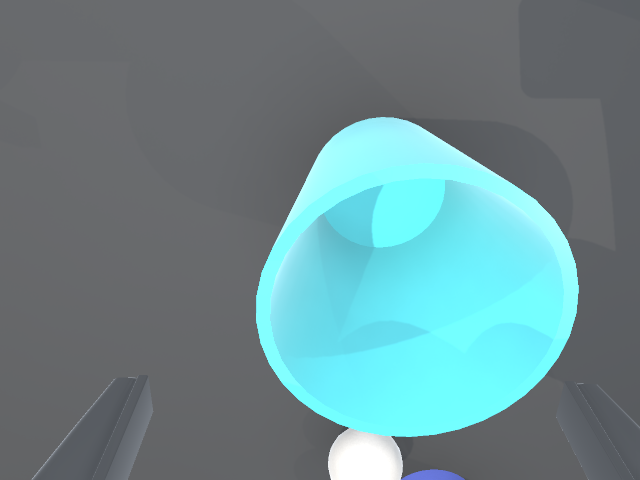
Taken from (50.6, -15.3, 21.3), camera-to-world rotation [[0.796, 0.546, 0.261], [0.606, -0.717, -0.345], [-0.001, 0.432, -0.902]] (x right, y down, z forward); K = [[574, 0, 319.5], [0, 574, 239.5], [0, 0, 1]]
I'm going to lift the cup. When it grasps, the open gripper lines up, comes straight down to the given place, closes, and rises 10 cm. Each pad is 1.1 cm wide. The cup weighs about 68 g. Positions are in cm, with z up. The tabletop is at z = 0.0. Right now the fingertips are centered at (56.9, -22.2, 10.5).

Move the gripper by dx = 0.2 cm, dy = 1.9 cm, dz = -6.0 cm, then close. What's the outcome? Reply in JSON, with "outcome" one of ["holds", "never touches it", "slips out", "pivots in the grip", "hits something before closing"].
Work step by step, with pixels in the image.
Open fingertips: (237, 234) and (540, 238)
Their height above the table: 4.5 cm
Way in: clear.
The fingers overlap it by 4.7 cm from their tips.
Width at the pads: 7.6 cm
Once gripped, the pads press on it about 5° from head-on.
Weight: about 68 g
Center of mass: (393, 234), 0.1 cm horizontally from the middle of where it's gripped
The pads can hold that.
Answer: {"outcome": "holds"}

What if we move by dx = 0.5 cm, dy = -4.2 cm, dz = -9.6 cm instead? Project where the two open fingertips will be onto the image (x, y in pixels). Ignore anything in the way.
(171, 306) and (405, 310)

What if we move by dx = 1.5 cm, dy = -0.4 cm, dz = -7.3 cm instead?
(233, 284) and (502, 288)

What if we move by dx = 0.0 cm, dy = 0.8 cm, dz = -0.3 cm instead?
(172, 361) and (580, 367)

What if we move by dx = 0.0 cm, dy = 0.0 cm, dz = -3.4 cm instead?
(181, 315) and (516, 320)

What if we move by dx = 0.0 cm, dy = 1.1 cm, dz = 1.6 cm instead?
(157, 412) and (628, 418)

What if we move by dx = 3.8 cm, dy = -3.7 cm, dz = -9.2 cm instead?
(242, 344) and (473, 347)

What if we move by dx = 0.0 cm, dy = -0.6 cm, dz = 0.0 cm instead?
(139, 406) and (542, 412)
